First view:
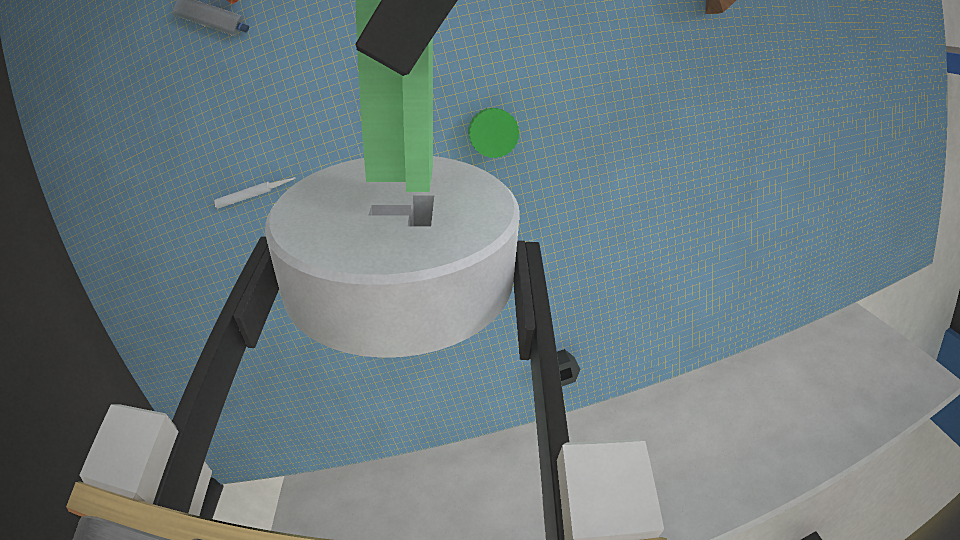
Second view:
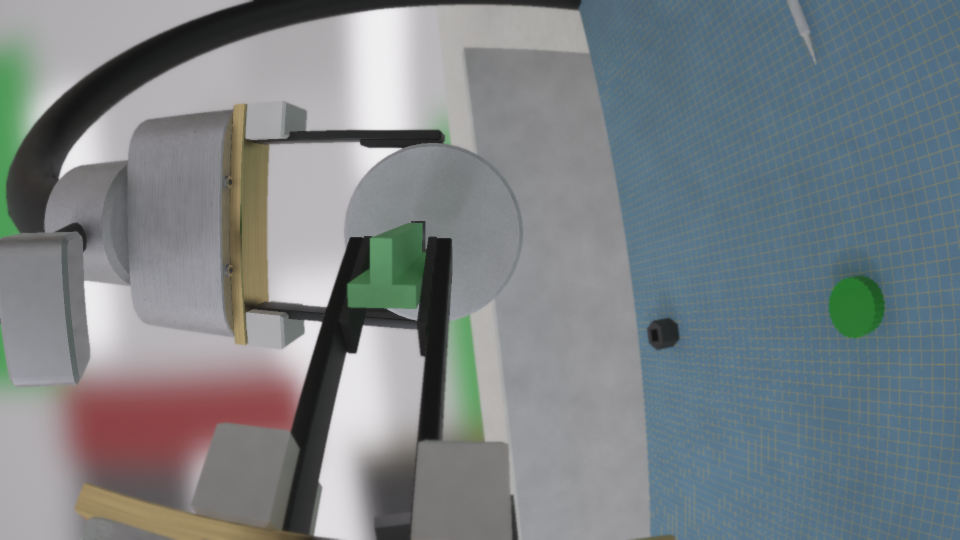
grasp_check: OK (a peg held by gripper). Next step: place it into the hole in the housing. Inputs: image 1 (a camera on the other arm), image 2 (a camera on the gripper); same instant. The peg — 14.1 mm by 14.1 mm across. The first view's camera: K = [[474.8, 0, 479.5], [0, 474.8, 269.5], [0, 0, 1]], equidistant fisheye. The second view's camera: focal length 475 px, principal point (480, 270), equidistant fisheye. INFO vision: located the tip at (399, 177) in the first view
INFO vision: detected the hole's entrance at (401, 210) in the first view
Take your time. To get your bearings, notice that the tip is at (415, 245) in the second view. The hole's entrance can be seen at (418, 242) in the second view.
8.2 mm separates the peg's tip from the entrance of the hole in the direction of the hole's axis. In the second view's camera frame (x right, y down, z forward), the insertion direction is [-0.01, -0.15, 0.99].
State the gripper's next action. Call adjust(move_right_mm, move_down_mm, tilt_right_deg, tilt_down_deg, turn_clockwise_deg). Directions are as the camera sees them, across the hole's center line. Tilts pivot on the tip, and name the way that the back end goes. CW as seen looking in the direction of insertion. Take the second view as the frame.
adjust(0.0, 0.0, 0, 0, 0)
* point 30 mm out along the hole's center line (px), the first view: (395, 80)
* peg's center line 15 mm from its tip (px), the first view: (396, 111)
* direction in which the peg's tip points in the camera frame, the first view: [-0.04, 0.81, 0.59]
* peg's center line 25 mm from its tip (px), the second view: (403, 254)
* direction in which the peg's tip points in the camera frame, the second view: [-0.01, -0.15, 0.99]
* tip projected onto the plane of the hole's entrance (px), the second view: (418, 242)
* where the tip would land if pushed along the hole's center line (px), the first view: (401, 210)
